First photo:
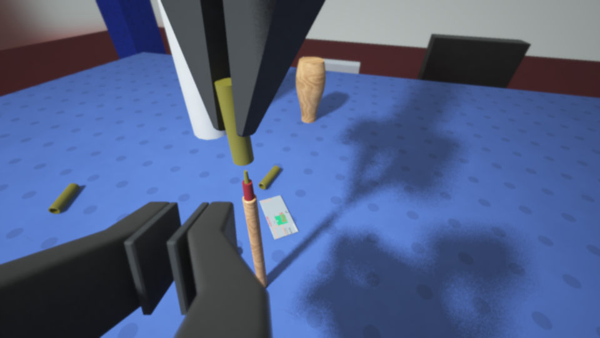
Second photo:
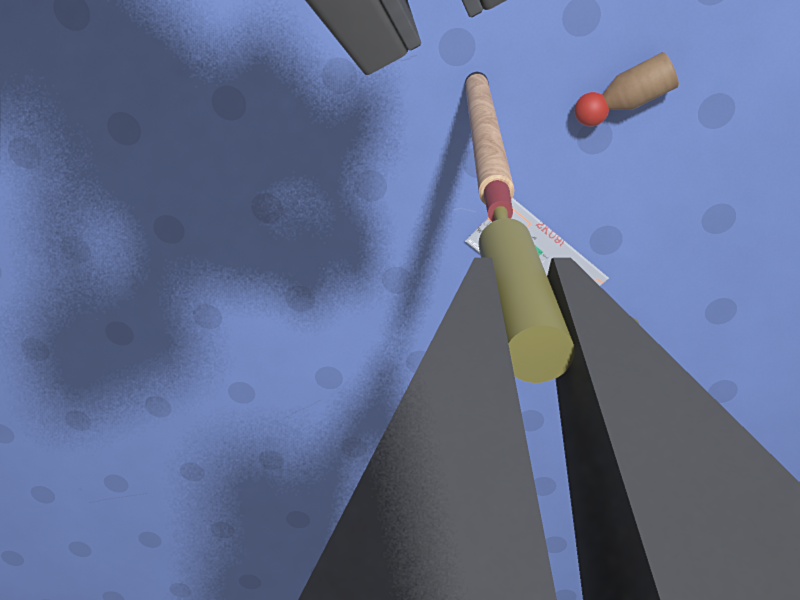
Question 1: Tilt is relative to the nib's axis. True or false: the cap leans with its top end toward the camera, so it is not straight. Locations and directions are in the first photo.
False
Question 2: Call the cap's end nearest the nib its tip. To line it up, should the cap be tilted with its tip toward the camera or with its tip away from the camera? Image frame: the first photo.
Tilt it 2.1° with its tip away from the camera.
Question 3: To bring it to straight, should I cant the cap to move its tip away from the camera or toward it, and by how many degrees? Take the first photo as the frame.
Tip away from the camera, 2.1°
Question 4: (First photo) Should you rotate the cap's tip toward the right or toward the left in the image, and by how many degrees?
Toward the left, 2.3°
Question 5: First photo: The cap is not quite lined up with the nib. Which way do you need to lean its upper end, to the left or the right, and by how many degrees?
To the right, 2.3°
